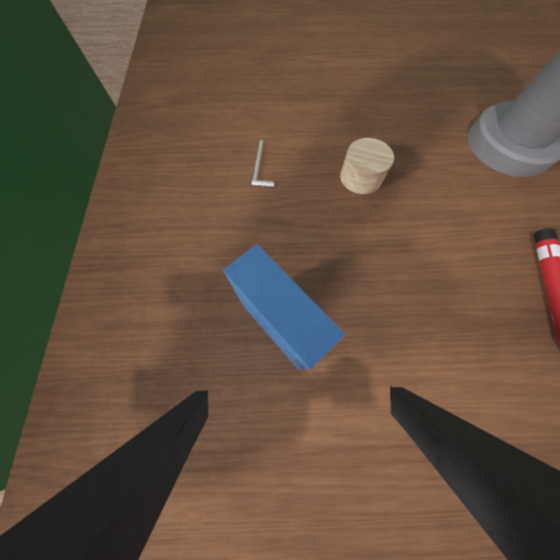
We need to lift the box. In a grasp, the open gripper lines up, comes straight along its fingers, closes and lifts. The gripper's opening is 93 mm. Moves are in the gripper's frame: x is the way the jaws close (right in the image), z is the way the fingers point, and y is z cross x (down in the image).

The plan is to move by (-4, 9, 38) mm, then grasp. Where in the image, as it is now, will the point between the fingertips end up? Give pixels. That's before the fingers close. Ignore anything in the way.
(288, 387)

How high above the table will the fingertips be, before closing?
25 mm

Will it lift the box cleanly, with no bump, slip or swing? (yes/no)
no

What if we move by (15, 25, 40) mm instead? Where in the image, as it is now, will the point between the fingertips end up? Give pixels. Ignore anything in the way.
(317, 408)

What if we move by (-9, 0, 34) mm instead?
(280, 375)

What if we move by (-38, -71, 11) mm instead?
(227, 264)

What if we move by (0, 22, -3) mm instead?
(300, 449)

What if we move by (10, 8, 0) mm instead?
(319, 417)

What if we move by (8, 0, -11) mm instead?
(317, 413)

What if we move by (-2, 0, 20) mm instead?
(293, 384)

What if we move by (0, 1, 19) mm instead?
(296, 388)
